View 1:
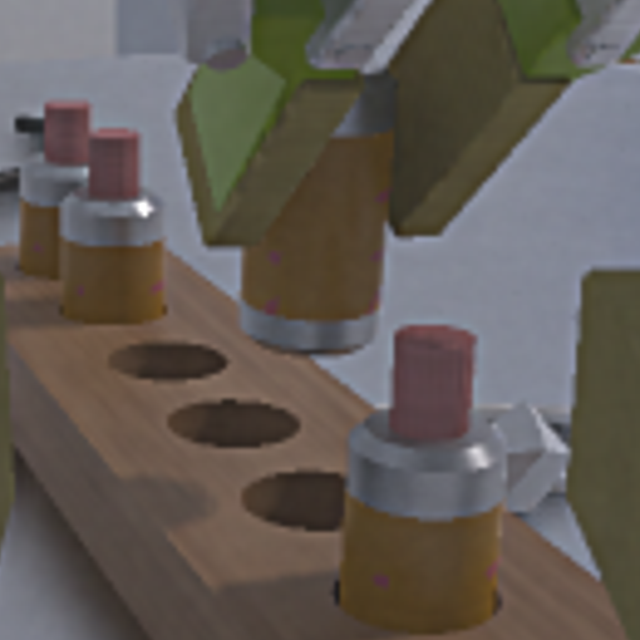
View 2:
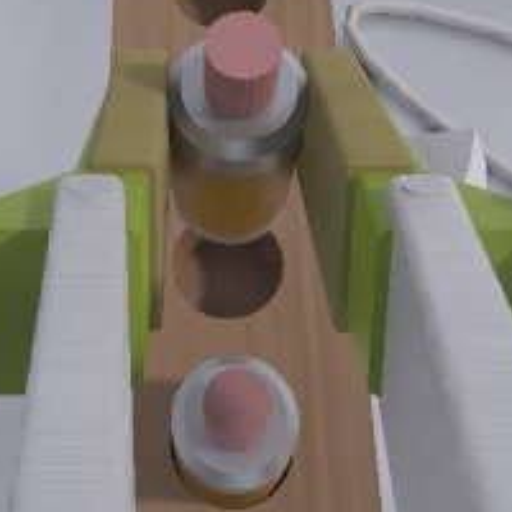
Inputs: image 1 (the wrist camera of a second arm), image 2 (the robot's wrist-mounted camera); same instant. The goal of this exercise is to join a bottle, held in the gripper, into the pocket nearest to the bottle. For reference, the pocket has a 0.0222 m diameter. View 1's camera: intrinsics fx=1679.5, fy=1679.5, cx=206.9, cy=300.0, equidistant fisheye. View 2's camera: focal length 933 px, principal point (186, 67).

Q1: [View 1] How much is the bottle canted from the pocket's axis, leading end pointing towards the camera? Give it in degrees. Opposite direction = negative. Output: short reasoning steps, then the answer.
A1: If it were straight, the bottle would be seen about 72° from end-on
It's seen about 71° from end-on
Its back end leans 72 - 71 = 1° towards the camera, so its leading end points away from the camera
Answer: -1
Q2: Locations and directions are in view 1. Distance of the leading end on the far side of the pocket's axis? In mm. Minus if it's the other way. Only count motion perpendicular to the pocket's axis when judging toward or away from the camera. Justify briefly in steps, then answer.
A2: View 1: leading end at (307, 338), pocket at (315, 499)
View 2: leading end at (229, 192), pocket at (227, 263)
Let g be the gap along the axis, d the offset away from view 1's camera, and s the offset to the right in view 1
s ≈ -2.1 mm
In view 1 it looks 23.4 mm out along the axis: 0.92 g + 0.4 d = 23.4
In view 2 it looks 12.4 mm out along the axis: 0.32 g + 0.89 d - 0.33 s = 12.4
Solving: g = 23.4 mm, d = 4.8 mm
Answer: 4.8
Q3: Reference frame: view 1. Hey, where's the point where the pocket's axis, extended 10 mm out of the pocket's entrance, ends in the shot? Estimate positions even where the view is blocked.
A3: (318, 436)
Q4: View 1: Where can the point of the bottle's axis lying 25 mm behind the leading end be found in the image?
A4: (318, 171)
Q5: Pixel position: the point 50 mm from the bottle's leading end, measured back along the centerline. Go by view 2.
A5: (242, 54)
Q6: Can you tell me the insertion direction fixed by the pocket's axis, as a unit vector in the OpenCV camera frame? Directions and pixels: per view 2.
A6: [0.02, 0.51, 0.86]
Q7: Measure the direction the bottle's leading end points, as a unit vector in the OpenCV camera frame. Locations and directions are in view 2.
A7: [0.01, 0.48, 0.88]
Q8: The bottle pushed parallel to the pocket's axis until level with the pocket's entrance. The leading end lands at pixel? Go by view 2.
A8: (227, 238)
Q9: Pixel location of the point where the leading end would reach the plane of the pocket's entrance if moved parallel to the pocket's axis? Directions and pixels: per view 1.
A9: (301, 486)
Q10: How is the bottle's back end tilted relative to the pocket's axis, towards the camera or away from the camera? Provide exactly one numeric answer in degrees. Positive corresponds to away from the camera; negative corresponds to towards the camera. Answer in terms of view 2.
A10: -2
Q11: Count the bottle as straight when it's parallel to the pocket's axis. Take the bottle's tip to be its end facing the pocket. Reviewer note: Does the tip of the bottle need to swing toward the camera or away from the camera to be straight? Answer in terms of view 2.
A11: The tip needs to swing 2° toward the camera.
